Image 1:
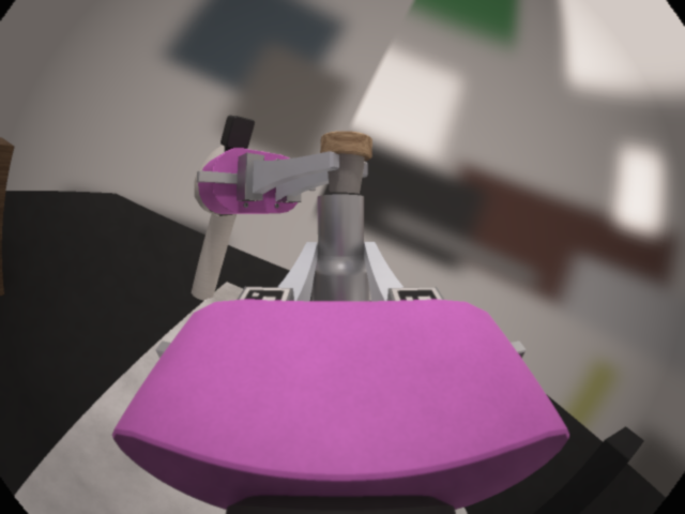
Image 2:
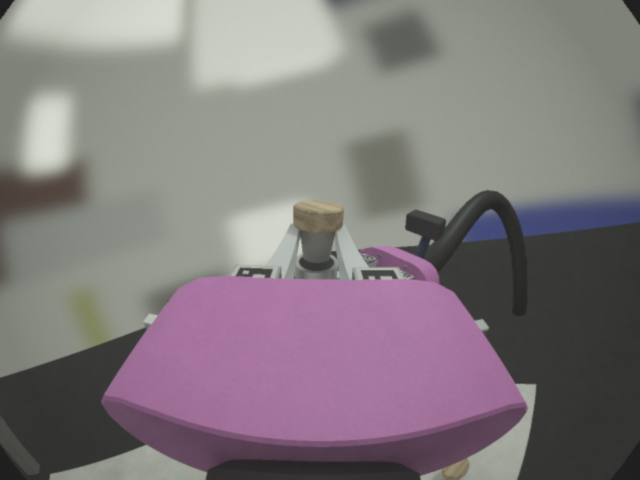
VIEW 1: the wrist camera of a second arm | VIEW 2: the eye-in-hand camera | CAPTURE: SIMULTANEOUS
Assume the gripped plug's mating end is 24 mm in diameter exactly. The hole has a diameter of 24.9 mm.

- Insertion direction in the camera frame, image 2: [-0.03, 0.92, 0.39]
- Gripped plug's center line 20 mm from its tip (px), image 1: [345, 162]
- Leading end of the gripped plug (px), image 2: [316, 256]
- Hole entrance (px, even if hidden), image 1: [340, 196]
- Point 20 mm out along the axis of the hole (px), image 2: [317, 235]
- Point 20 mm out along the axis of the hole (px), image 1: [340, 166]
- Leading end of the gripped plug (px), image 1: [344, 193]
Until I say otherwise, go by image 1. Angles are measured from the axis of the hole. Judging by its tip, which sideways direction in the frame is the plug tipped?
Left
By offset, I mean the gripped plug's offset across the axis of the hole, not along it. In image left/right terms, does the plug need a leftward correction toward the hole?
Yes
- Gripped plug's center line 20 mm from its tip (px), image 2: [317, 229]
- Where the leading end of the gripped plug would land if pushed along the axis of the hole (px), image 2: [316, 259]
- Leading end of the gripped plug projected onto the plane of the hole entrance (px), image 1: [344, 196]
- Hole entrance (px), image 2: [316, 261]
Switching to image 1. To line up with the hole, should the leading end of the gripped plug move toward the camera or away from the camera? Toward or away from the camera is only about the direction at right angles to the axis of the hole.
Away
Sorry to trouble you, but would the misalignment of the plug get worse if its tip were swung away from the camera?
Yes
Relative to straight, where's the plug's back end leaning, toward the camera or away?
It's leaning toward the camera.
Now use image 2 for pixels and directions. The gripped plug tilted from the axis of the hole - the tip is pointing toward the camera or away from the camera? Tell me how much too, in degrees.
4° toward
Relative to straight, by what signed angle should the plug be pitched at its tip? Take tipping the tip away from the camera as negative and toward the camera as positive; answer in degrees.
-4°
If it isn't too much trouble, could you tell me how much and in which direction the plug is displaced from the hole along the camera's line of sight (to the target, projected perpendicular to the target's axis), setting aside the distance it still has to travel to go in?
3.1 mm away from the camera
